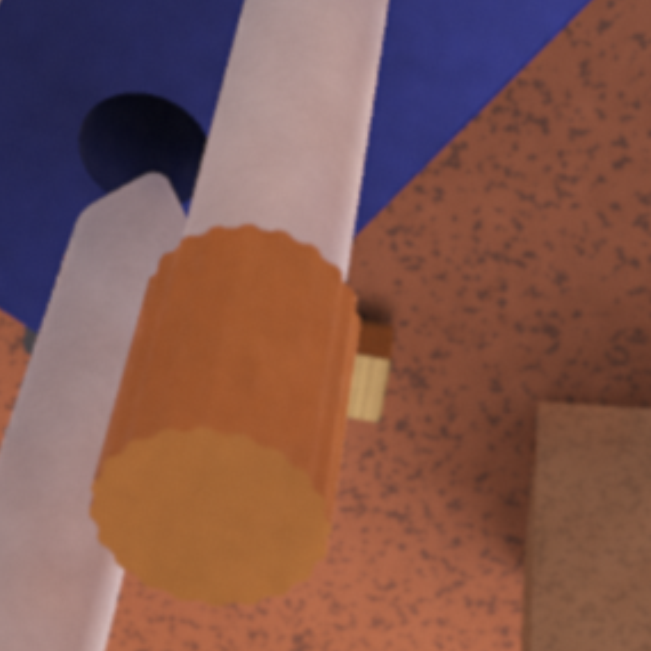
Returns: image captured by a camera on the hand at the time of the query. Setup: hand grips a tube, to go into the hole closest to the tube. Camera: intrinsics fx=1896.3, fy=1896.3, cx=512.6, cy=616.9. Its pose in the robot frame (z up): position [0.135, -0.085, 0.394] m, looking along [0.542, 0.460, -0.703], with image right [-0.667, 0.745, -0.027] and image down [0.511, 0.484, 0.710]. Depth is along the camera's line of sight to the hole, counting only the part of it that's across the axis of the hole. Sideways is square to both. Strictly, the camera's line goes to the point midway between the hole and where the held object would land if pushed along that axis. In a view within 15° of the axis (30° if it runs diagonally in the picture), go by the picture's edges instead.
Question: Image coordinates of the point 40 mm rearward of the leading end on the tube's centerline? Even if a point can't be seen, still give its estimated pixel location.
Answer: (33, 605)

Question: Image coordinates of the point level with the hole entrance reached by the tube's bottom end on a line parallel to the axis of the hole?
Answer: (162, 162)

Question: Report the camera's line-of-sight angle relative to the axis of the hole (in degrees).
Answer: 34 degrees

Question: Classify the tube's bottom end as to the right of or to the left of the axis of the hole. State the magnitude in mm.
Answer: Right, 1 mm

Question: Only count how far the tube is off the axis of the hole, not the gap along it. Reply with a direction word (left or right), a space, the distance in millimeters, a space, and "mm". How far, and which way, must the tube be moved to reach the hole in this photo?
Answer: left 1 mm

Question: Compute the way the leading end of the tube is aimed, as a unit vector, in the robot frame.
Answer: [0.00, 0.00, -1.00]

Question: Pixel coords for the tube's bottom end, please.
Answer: (155, 186)

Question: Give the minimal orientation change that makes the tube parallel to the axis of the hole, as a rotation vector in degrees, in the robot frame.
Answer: [0, 0, 0]

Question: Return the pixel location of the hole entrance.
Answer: (145, 152)

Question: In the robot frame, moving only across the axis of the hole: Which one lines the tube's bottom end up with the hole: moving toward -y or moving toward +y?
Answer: -y

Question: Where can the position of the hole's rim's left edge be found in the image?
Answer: (79, 129)

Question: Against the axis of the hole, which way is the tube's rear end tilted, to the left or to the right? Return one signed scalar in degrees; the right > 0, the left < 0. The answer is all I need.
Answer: 0

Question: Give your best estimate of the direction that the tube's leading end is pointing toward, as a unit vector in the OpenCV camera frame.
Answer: [0.03, -0.71, 0.70]

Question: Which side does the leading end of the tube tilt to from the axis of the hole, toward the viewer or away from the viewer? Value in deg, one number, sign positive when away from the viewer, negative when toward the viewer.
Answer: 0
